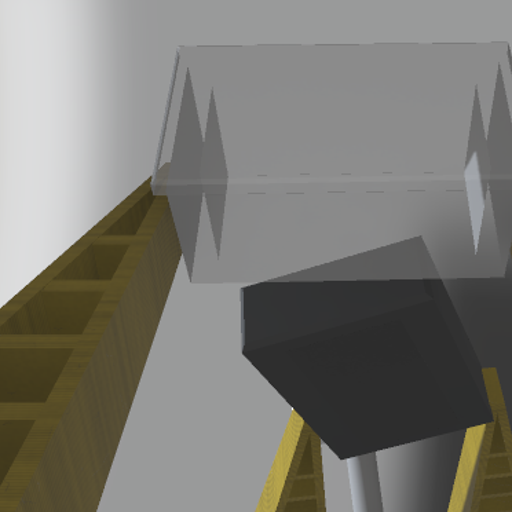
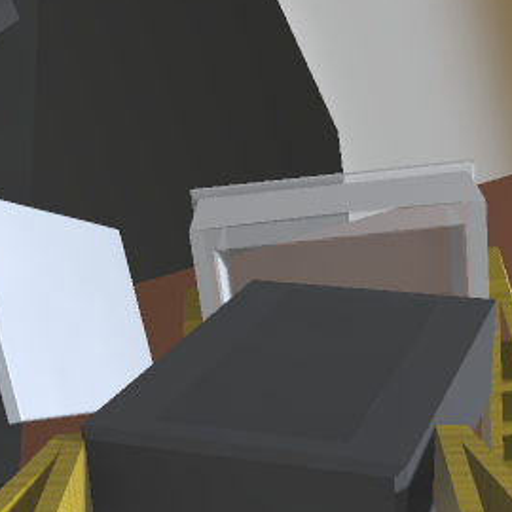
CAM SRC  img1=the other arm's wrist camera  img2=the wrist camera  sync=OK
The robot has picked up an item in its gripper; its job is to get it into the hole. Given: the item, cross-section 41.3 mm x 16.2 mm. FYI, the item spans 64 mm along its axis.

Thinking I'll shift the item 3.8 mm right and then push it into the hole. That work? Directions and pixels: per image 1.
No. Swing the item's rear end 18.2° left, pivoting on its tip. Turn it 5.1° counterclockwise, as seen from its rear end. Then make that move, and slide it straight in.
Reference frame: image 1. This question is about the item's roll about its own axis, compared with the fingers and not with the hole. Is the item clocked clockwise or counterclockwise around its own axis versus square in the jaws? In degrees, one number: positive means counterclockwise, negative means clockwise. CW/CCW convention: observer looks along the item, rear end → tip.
-0.1
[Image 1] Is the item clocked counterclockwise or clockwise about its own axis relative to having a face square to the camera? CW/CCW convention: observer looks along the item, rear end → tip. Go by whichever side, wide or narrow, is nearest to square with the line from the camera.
counterclockwise
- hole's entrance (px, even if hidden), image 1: (347, 216)
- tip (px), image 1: (330, 290)
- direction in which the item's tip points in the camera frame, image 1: [-0.30, -0.59, -0.75]
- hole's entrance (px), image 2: (344, 292)
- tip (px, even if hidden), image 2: (372, 333)
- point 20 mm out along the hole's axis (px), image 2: (349, 329)
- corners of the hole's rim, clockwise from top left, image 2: (216, 252), (462, 226), (467, 330), (231, 355)
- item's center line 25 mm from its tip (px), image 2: (330, 388)
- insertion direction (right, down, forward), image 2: [-0.02, -0.46, 0.89]
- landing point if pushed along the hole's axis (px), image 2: (364, 288)
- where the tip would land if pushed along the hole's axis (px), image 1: (326, 214)
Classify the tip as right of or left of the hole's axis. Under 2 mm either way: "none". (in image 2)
right
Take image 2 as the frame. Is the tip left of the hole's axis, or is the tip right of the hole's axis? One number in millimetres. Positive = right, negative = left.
+3.8
